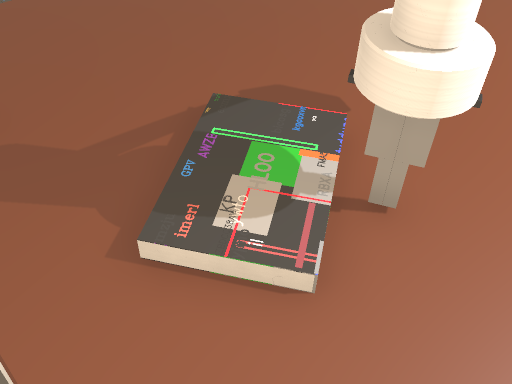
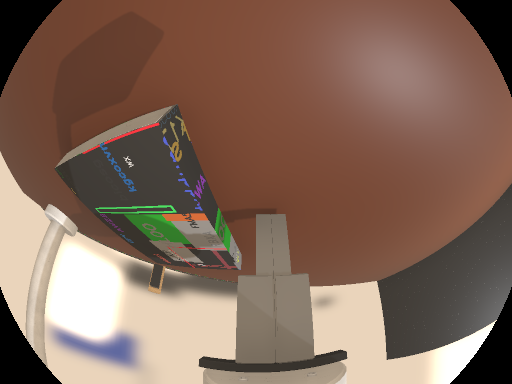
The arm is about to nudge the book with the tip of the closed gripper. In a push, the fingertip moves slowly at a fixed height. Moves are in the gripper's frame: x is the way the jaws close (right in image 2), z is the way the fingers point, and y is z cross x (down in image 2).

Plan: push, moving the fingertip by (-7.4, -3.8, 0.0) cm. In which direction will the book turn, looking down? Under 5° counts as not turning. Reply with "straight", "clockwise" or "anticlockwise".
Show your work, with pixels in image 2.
The push goes from (270, 216) to (164, 183).
In image 2, it goes mostly left.
The center of mass is at (157, 225). Projected to the push's height, it's at (158, 221).
The push's line passes above the center of mass.
Pushing left, above the center of mass, turns it counterclockwise.
Answer: anticlockwise
